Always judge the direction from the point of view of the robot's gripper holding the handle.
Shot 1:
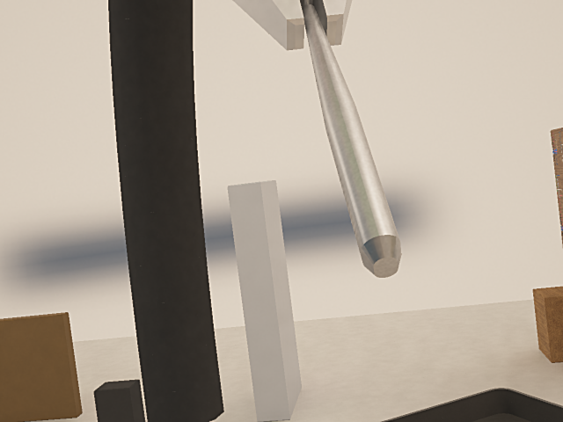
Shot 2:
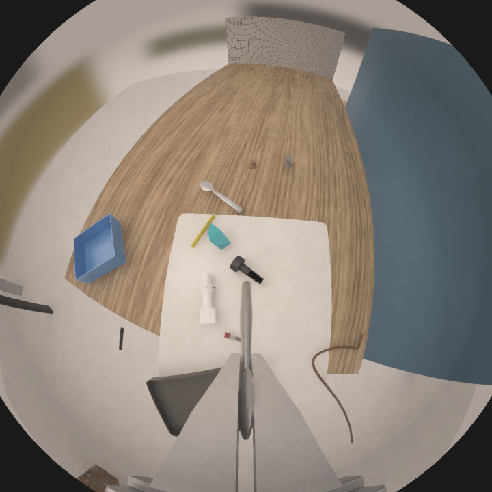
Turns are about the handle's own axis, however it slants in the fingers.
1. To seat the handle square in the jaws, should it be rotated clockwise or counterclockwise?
Counterclockwise
